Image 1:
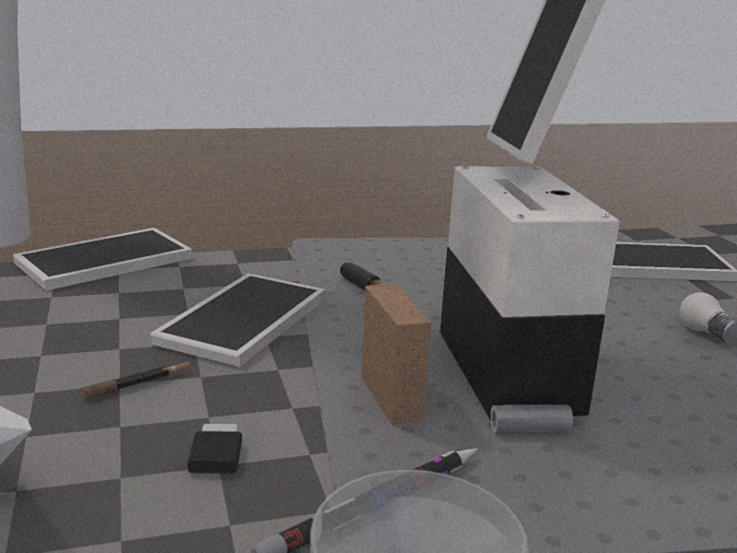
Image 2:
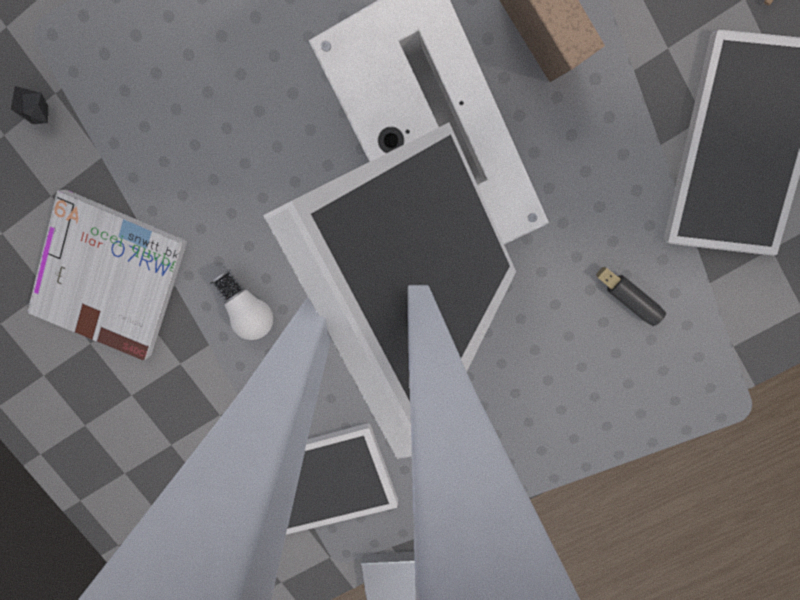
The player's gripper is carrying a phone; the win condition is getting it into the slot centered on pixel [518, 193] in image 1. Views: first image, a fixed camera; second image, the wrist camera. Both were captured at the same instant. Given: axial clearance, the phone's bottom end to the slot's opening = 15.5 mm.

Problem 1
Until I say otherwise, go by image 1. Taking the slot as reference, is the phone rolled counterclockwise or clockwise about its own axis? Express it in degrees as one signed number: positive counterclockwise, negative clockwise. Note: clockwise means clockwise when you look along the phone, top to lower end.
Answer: -1
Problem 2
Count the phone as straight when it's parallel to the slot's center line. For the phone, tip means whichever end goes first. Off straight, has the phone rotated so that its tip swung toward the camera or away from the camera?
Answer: Toward the camera
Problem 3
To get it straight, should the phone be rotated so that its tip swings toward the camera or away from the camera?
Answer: Away from the camera
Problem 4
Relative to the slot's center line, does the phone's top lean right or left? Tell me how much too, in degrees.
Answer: right, 17 degrees
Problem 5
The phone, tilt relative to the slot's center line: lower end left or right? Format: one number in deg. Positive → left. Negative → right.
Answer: +17
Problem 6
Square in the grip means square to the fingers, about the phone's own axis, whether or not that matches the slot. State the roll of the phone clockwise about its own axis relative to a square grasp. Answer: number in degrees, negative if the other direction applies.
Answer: -28
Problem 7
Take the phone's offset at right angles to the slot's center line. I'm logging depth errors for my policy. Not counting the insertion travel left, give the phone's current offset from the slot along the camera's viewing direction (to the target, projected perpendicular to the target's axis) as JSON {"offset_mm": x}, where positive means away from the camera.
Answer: {"offset_mm": 37}
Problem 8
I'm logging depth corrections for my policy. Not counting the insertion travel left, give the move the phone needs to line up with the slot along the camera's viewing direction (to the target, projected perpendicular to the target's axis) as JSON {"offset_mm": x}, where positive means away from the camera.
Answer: {"offset_mm": -37}
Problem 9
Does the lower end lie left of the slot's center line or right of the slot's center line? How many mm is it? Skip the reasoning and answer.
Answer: left, 9 mm
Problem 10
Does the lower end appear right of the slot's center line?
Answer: no
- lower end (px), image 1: [507, 150]
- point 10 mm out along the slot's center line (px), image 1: [520, 175]
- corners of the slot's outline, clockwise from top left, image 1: [492, 177], [507, 177], [547, 210], [531, 210]
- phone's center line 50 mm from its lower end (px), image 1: [542, 71]
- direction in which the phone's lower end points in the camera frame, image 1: [-0.36, 0.89, 0.27]
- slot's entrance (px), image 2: [444, 112]
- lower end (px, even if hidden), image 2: [474, 202]
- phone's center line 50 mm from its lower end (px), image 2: [439, 241]
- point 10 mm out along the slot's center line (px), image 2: [444, 110]
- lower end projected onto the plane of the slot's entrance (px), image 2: [472, 199]
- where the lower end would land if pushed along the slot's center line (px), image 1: [504, 175]
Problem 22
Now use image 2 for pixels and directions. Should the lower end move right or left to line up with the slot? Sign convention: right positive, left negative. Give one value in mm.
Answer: -13
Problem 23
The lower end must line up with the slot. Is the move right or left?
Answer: left
